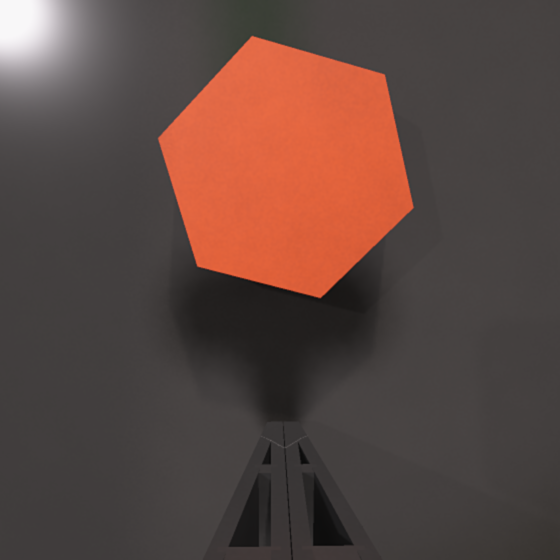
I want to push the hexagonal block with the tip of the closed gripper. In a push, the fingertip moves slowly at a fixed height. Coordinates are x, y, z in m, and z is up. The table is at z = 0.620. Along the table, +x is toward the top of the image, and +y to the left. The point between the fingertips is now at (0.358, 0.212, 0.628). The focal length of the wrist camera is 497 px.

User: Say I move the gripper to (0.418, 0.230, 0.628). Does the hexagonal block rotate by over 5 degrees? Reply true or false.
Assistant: true

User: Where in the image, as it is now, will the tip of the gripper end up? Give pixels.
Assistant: (207, 207)

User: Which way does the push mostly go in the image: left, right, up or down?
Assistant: up

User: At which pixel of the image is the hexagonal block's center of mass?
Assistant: (286, 174)

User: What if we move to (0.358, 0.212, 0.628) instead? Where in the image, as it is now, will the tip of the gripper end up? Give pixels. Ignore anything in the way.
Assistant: (282, 446)

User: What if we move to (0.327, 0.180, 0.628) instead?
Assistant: (404, 553)
